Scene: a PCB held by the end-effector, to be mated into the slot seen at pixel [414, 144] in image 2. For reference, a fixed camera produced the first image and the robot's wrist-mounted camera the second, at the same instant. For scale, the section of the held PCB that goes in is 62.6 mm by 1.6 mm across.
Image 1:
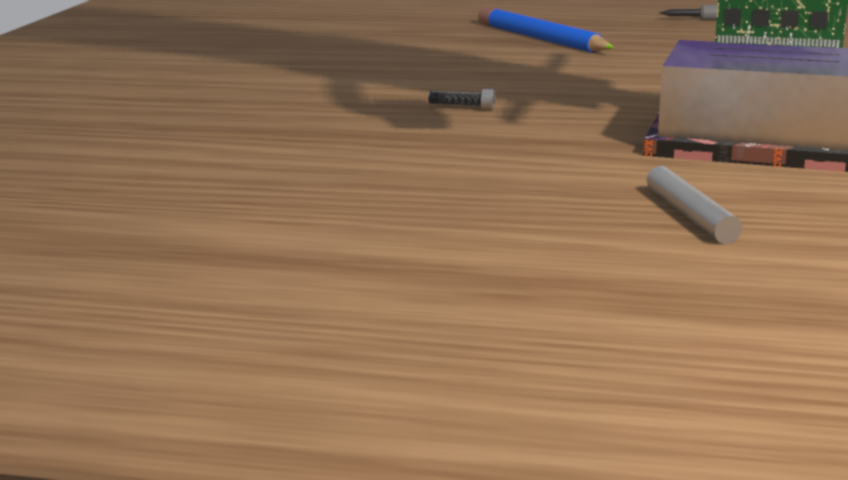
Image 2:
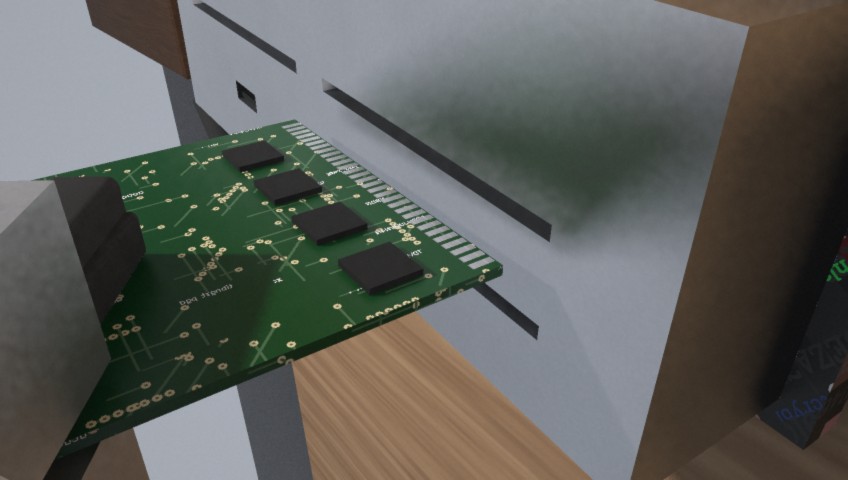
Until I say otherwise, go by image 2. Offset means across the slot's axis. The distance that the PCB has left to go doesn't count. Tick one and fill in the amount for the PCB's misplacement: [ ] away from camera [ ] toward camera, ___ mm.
Away from camera, 4.3 mm
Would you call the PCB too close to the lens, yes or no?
No
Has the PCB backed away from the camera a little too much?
Yes
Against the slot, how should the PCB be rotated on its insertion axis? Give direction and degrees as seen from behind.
Clockwise 2.0°
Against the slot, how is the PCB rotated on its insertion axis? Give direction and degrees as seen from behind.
Anticlockwise 2.0°
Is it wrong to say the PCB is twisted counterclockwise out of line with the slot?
No
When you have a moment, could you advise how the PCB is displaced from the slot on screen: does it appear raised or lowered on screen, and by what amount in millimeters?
Lowered, 4.2 mm
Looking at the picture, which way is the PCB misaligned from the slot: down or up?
Down
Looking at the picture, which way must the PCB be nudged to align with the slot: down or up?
Up
